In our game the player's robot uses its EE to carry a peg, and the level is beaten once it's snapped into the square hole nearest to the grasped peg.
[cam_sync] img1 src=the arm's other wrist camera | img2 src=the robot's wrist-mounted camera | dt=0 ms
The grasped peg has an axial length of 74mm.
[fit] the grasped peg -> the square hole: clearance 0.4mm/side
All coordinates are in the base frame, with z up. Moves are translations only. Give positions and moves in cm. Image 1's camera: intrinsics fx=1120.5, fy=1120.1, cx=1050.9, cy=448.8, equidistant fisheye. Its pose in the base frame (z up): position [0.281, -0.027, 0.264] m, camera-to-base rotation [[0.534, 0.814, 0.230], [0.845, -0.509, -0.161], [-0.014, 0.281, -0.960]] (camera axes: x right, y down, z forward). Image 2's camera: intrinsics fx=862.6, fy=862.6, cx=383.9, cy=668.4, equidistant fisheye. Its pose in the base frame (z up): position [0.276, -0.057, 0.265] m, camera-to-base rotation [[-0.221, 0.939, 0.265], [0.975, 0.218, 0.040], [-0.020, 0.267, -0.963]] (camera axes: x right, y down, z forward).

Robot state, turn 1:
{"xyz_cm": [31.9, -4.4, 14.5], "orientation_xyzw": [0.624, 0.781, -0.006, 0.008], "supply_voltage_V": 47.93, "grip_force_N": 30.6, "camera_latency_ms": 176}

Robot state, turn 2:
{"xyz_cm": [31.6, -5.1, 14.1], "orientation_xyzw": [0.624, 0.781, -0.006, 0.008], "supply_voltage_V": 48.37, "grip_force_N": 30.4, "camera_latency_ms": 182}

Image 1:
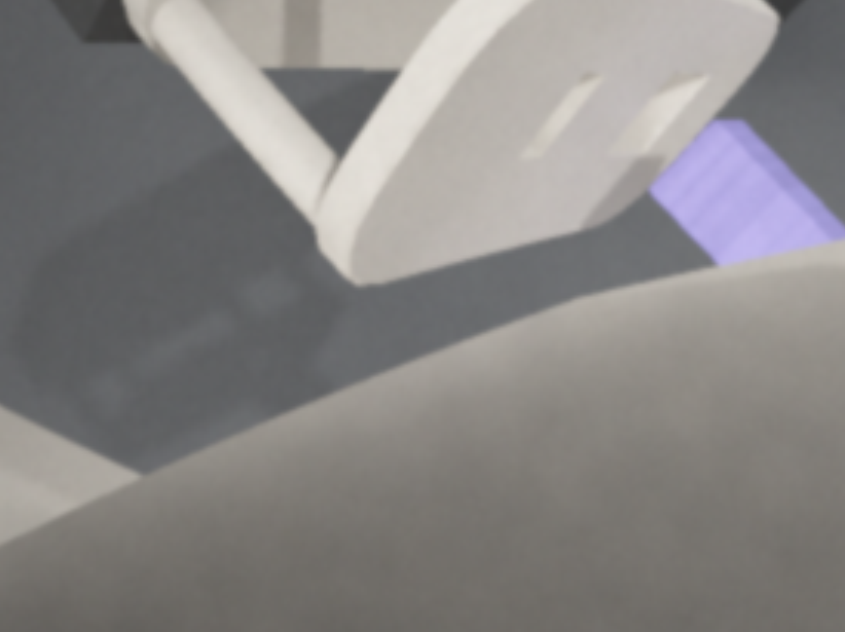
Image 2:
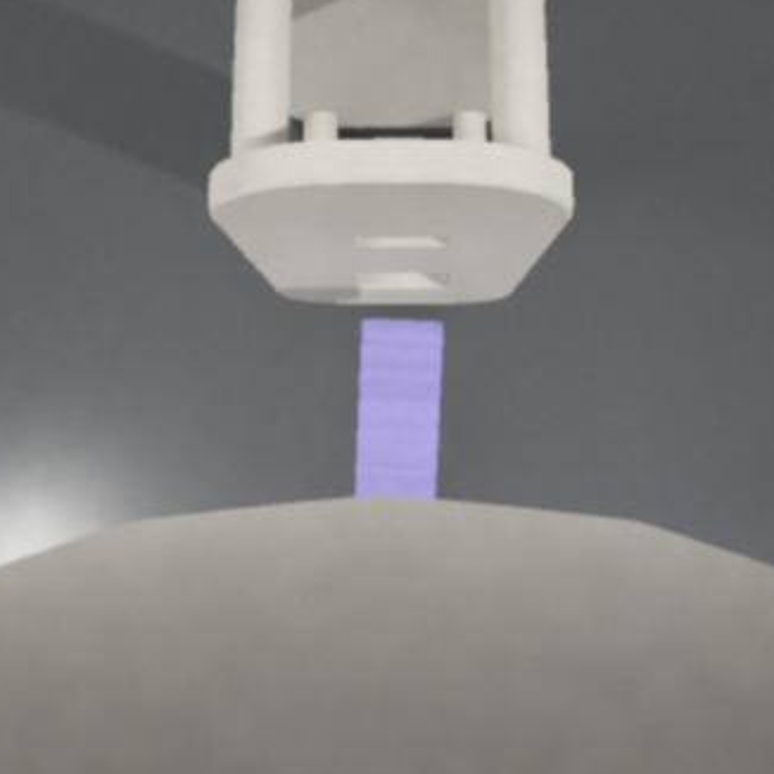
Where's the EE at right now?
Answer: [31.6, -5.1, 14.1]
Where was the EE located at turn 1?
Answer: [31.9, -4.4, 14.5]
